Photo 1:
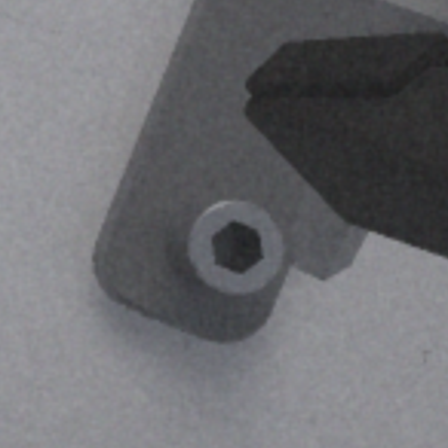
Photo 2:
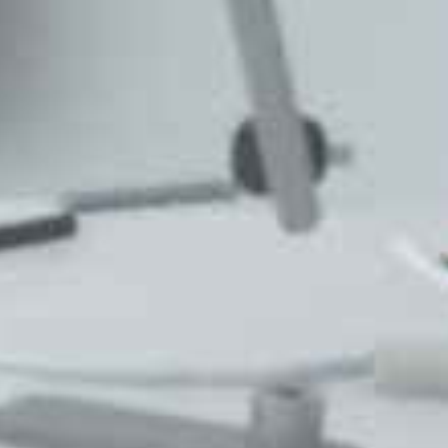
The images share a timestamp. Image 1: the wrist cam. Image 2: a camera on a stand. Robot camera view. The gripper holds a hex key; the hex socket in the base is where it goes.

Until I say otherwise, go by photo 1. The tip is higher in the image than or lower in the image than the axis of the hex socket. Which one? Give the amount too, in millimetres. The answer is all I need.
Higher, 0.5 mm

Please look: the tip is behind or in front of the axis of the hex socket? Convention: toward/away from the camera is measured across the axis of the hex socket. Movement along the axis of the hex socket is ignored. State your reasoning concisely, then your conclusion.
Photo 1: tip at (319, 252), hex socket at (237, 247)
Photo 2: tip at (301, 226), hex socket at (289, 394)
Let g be the gap along the axis, d the offset away from photo 1's camera, and s the offset downward in photo 1
s ≈ -0.5 mm
In photo 1 it looks 8.6 mm out along the axis: 0.39 g + 0.92 d = 8.6
In photo 2 it looks 26.6 mm out along the axis: 0.98 g + 0.22 d - 0.01 s = 26.6
Solving: g = 27.7 mm, d = -2.4 mm
Answer: In front

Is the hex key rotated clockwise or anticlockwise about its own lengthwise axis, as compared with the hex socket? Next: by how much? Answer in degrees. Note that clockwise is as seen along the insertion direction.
Clockwise, 7°

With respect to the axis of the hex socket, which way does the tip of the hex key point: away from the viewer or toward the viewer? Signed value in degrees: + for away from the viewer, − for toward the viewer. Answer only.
20

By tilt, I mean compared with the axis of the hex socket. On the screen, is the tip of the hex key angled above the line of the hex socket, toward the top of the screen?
No
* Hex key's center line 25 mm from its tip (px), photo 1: (347, 190)
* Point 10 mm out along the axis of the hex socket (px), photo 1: (270, 251)
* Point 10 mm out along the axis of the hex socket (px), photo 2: (295, 334)
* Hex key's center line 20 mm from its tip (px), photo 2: (275, 113)
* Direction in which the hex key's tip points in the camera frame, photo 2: [0.29, 0.79, 0.54]
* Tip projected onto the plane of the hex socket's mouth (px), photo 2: (285, 396)
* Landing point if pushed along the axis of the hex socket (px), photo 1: (220, 241)

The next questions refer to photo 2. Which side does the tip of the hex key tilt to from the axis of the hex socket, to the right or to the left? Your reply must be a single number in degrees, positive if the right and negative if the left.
16

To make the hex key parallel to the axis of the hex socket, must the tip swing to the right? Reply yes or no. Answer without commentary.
No

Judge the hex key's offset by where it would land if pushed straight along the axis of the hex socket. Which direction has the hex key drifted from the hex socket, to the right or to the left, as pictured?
It has drifted to the left.

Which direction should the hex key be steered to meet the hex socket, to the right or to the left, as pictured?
It should be steered to the right.
